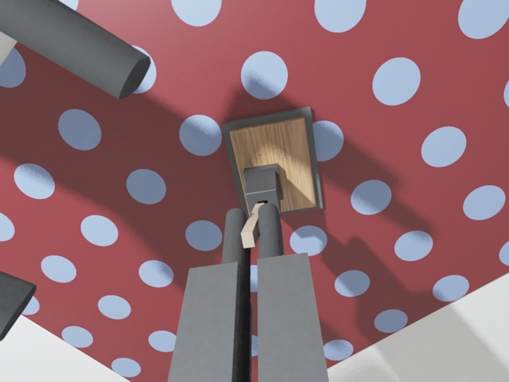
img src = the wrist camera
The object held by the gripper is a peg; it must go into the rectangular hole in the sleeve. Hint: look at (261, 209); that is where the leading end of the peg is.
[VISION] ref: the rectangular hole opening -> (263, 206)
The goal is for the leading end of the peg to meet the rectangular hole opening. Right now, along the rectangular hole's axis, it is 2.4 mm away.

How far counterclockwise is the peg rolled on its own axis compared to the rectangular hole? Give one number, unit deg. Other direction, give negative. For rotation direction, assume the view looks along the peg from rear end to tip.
0
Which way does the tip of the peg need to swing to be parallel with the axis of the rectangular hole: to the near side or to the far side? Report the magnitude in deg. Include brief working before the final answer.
If it were straight, the peg would be seen about 31° from end-on
It's seen about 16° from end-on
Its rear end leans 31 - 16 = 15° to the near side, so its tip points to the far side
So: 15° to the near side
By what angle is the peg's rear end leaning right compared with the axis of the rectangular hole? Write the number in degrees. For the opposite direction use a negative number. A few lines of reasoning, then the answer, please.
Tip at (261, 209)
50 mm back along its center line: (248, 237)
If it were straight, that would be at (259, 263)
The difference has a component of 11.1 px left
At about 2.16 px/mm, that's 11.1 / 2.16 = 5.1 mm
Its rear end leans asin(5.1 / 50) = 6° that way, so its tip points right
So: -6
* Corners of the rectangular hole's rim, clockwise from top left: (257, 201), (267, 200), (269, 211), (259, 213)
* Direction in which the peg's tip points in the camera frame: [0.13, -0.21, 0.97]
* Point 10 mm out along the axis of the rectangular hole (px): (263, 215)
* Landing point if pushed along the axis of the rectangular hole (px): (261, 206)
